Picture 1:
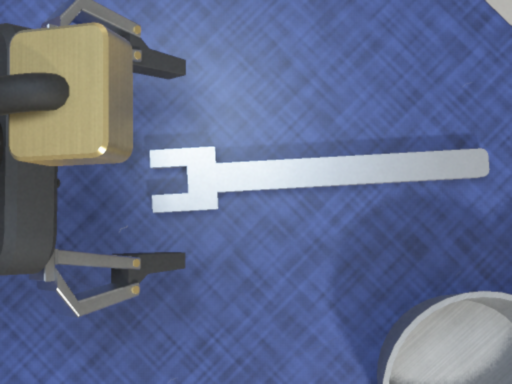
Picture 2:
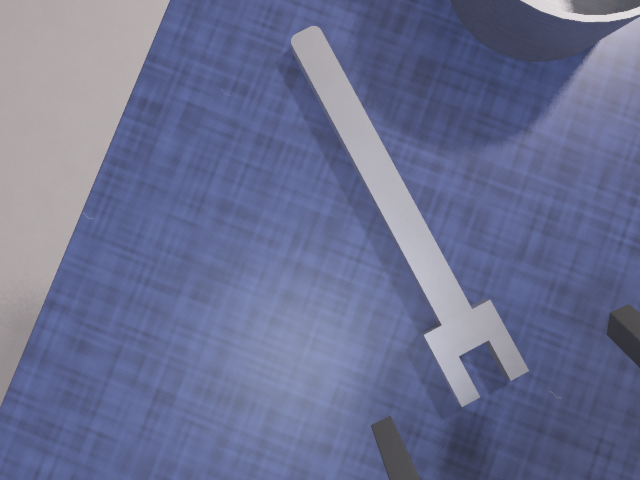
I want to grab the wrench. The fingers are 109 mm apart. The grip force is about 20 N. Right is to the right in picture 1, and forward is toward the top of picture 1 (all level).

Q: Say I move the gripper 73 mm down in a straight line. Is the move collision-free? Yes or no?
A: No
